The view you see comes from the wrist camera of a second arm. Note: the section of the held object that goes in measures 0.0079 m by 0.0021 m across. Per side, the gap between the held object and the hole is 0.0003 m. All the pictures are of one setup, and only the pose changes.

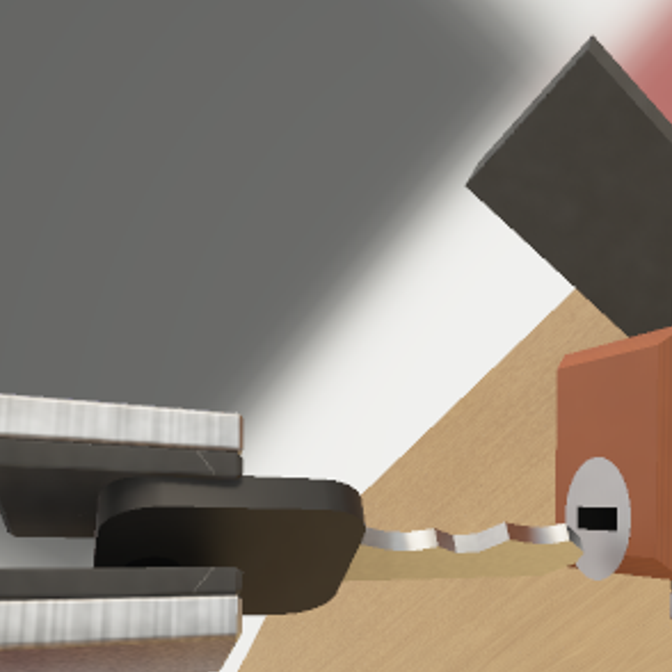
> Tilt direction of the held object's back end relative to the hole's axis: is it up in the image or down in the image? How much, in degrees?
up, 0.8 deg
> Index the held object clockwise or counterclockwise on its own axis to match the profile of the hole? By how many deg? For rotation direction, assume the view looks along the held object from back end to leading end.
clockwise, 32.9 deg
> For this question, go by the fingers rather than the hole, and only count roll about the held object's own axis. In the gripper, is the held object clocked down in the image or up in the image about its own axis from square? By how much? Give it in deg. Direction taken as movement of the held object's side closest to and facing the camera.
up, 15.3 deg
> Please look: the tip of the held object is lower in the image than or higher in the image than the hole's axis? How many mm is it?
lower, 3.5 mm
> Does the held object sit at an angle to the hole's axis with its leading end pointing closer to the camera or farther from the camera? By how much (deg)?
closer, 2.3 deg
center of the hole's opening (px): (596, 518)
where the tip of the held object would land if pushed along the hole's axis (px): (596, 549)

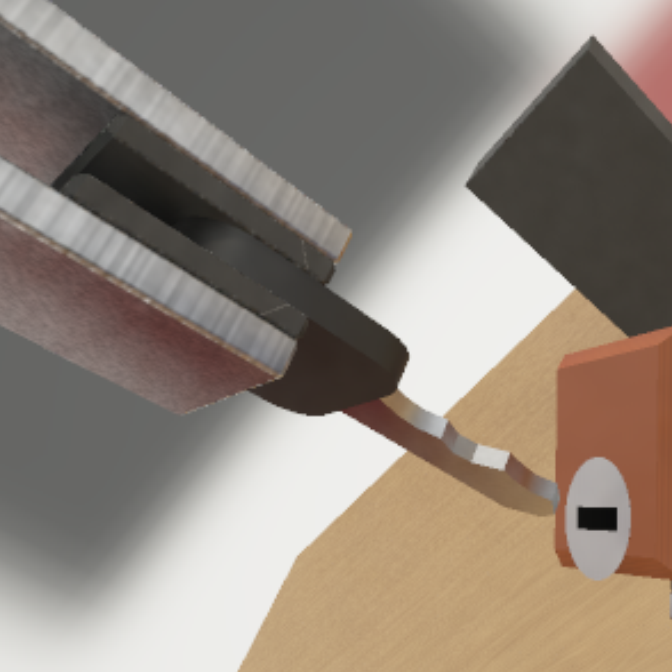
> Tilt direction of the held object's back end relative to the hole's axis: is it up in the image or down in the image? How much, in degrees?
up, 25.3 deg
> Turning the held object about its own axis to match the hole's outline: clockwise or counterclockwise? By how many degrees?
clockwise, 8.3 deg
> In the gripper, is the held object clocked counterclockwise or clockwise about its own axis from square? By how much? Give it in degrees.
0.0 deg
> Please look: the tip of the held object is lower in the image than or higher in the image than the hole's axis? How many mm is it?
higher, 1.2 mm
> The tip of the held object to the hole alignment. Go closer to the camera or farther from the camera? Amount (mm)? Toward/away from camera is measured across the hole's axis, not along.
closer, 1.7 mm
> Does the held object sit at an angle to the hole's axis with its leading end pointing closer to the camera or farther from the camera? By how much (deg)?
farther, 10.2 deg
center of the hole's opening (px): (596, 518)
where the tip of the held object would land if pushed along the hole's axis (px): (588, 508)
